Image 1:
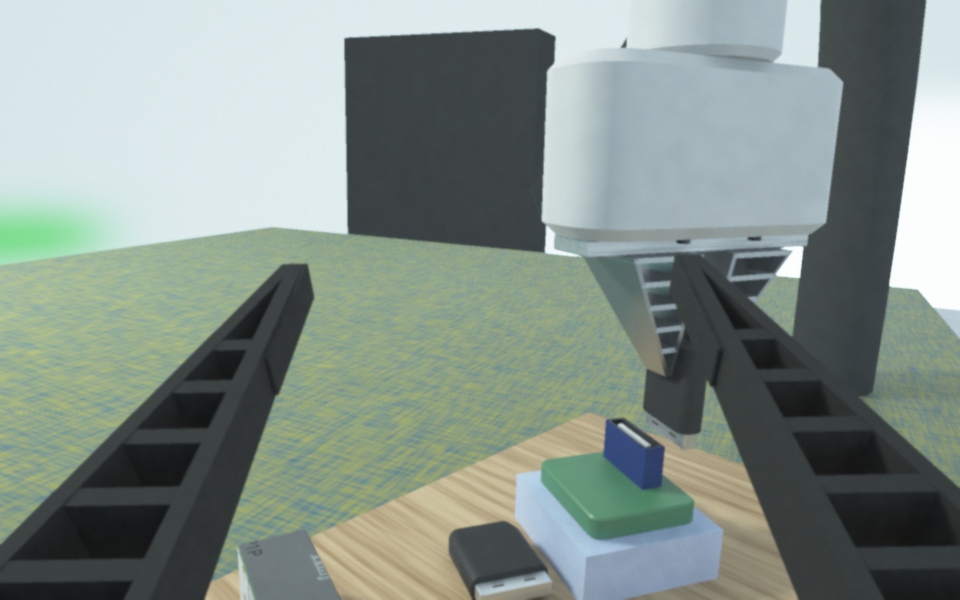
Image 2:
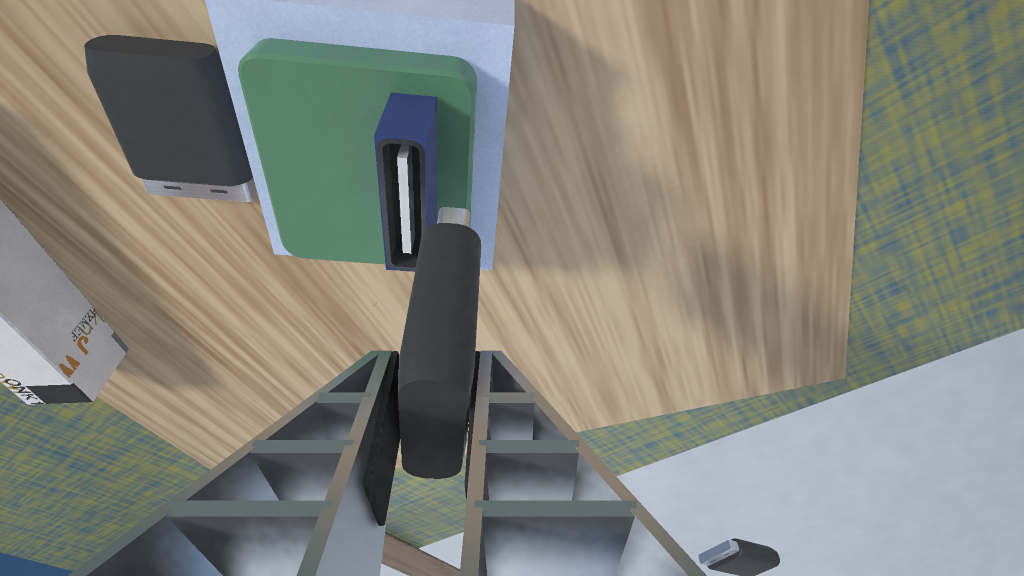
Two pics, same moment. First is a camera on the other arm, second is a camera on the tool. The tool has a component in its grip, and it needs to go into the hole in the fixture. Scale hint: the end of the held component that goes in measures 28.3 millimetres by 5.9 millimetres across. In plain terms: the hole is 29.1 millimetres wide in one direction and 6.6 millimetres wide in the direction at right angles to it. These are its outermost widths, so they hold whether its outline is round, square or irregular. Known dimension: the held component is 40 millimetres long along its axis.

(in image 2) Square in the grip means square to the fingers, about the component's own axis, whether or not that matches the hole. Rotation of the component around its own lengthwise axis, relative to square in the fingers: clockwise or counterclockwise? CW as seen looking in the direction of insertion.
clockwise
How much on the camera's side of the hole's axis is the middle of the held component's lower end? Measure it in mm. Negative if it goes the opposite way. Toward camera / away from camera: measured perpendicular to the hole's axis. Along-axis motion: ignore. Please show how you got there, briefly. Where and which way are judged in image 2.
Image 2: leading end at [452, 263], hole at [404, 211]
Image 1: leading end at [669, 435], hole at [634, 432]
Let g be the gap along the axis, d the offset away from image 2's camera, and s the offset to the right in image 2
s ≈ 11.3 mm
In image 2 it looks 7.7 mm out along the axis: 0.6 g + 0.8 d - 0.07 s = 7.7
In image 1 it looks 0.6 mm out along the axis: 0.92 g - 0.36 d + 0.17 s = 0.6
Solving: g = 2.1 mm, d = 9.0 mm
Final answer: -9.0
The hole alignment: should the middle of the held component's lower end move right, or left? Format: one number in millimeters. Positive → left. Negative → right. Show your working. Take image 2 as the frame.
Leading end at [452, 263], hole at [404, 211]
Gap along the axis ≈ 2.2 mm
Pushed straight in, it lands at [452, 256]
Its miss has a component of 56.2 px right
Scale that way ≈ 4.99 px/mm
Offset = 56.2 / 4.99 = 11.3 mm
Final answer: 11.3
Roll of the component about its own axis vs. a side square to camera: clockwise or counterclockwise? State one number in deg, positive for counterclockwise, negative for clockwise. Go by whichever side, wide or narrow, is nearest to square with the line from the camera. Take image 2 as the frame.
3
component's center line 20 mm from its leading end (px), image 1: [673, 389]
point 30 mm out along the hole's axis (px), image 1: [639, 364]
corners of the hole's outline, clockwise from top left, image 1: [609, 420], [622, 418], [660, 445], [646, 447]
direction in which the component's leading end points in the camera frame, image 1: [-0.04, 0.98, 0.22]
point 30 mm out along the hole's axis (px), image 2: [375, 323]
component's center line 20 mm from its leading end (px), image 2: [443, 335]
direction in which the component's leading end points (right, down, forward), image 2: [-0.01, -0.69, 0.72]
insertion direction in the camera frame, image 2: [0.00, -0.69, 0.72]
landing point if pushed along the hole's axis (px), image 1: [668, 440]
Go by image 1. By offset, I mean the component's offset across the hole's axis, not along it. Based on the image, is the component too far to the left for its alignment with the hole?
No
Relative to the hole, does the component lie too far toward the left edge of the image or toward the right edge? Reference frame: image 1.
It lies too far toward the right edge.
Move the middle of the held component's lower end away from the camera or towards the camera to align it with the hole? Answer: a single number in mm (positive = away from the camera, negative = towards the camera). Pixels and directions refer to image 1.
3.1
